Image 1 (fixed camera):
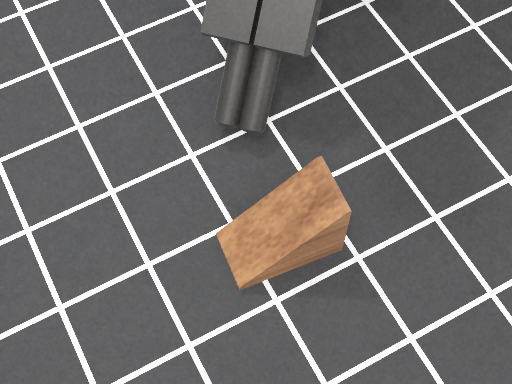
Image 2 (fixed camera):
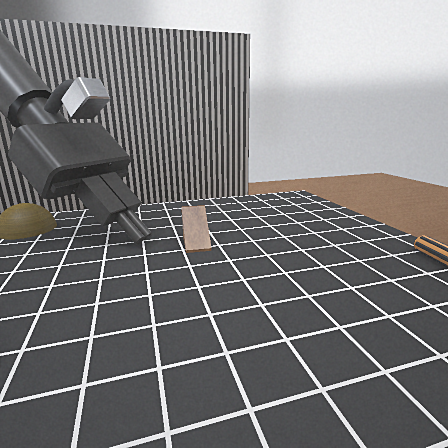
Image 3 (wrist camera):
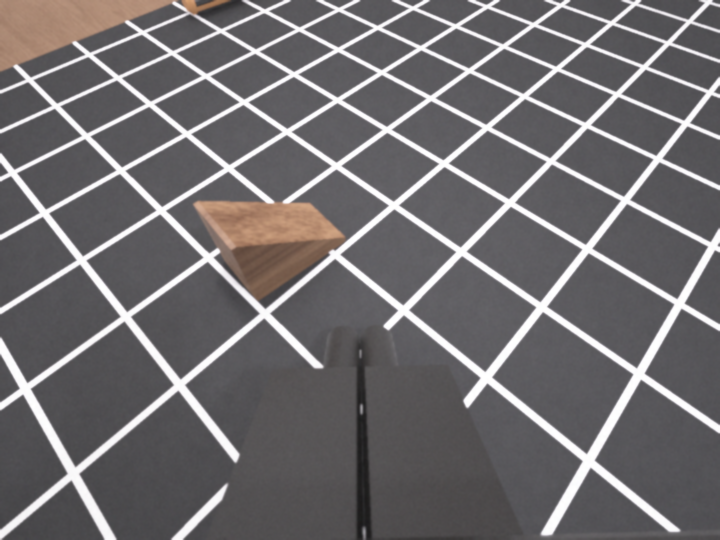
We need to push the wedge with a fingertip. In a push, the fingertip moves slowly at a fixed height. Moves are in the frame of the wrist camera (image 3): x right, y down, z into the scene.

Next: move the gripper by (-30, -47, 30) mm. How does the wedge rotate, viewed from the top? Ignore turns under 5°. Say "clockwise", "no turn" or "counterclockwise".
counterclockwise
